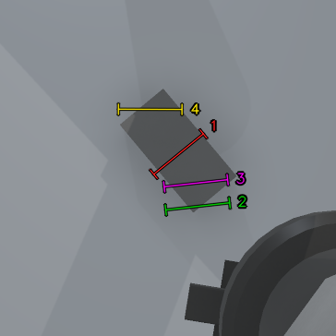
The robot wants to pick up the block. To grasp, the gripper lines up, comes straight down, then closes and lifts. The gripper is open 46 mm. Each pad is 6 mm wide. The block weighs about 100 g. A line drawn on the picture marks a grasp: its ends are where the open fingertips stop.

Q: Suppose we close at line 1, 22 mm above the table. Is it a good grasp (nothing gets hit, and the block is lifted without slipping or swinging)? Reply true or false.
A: true
